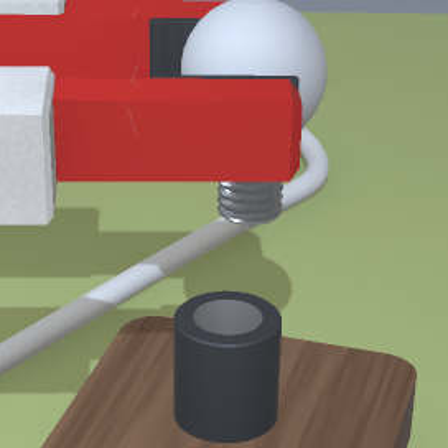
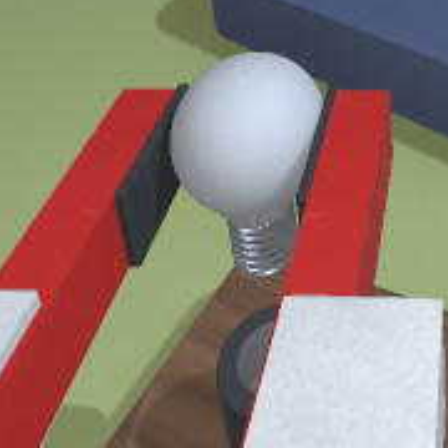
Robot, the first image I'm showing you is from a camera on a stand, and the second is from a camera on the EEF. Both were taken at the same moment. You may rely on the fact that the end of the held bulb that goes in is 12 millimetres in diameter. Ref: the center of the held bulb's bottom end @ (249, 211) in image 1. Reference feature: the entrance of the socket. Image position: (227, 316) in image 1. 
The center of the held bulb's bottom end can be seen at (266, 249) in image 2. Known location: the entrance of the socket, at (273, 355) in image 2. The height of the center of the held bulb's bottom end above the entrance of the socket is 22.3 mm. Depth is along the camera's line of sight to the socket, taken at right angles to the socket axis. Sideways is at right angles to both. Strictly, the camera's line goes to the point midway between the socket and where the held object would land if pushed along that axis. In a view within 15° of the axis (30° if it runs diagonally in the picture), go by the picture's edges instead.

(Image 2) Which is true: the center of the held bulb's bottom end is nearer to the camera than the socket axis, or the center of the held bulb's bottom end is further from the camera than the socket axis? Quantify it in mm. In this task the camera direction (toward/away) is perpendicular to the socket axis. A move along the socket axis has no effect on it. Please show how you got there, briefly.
Image 2: leading end at (266, 249), socket at (273, 355)
Image 1: leading end at (249, 211), socket at (227, 316)
Let g be the gap along the axis, d the offset away from image 2's camera, and s the offset to the right in image 2
s ≈ 1.3 mm
In image 2 it looks 15.8 mm out along the axis: 0.59 g + 0.81 d - 0.01 s = 15.8
In image 1 it looks 19.3 mm out along the axis: 0.86 g + 0.22 d - 0.46 s = 19.3
Solving: g = 22.3 mm, d = 3.3 mm
Final answer: Further, 3.3 mm
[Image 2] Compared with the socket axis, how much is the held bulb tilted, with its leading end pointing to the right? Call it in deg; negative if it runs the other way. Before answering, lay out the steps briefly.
Leading end at (266, 249)
30 mm back along its center line: (248, 116)
If it were straight, that would be at (248, 116)
The difference has a component of 0.0 px to the right
At about 6.33 px/mm, that's 0.0 / 6.33 = 0.0 mm
Its tail end leans asin(0.0 / 30) = 0° that way
Final answer: 0
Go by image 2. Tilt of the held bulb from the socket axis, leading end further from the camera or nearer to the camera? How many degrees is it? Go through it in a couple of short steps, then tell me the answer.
Leading end at (266, 249)
30 mm back along its center line: (248, 116)
If it were straight, that would be at (248, 116)
The difference has a component of 0.0 px further from the camera
At about 4.01 px/mm, that's 0.0 / 4.01 = 0.0 mm
Its tail end leans asin(0.0 / 30) = 0° that way
Final answer: 0°
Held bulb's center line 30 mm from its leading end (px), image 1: (254, 55)
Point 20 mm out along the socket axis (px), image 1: (230, 223)
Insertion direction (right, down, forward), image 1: [-0.03, 0.83, 0.55]
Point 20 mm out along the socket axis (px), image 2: (262, 276)
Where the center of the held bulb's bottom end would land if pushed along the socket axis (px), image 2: (278, 335)
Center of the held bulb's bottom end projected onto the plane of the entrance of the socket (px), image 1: (246, 316)
